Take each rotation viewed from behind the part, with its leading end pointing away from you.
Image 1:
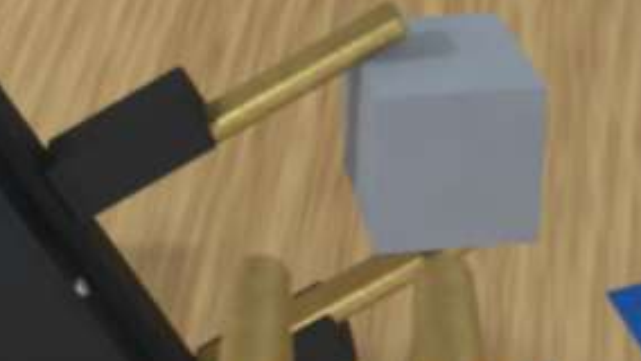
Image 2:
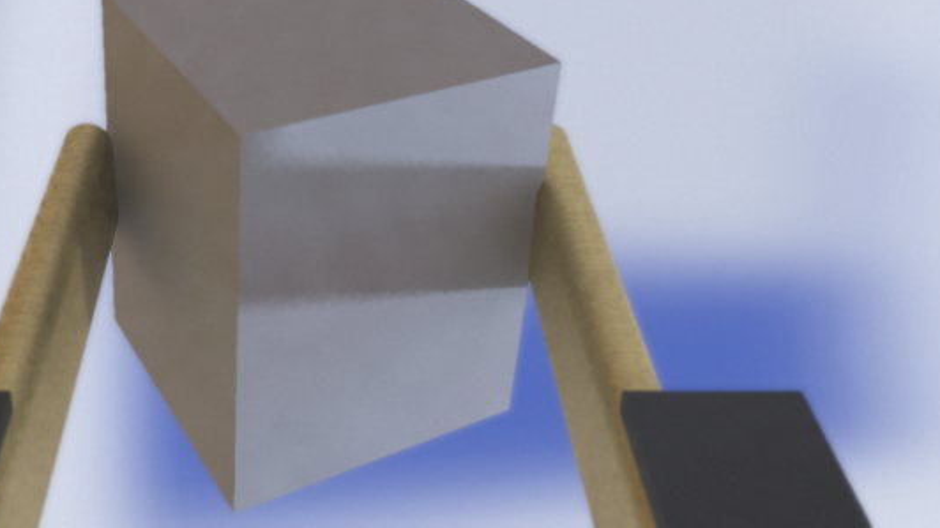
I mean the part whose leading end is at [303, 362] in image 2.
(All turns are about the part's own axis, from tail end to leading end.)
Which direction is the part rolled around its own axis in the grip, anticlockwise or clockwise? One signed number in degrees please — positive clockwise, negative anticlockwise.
-29
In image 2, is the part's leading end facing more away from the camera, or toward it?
Away
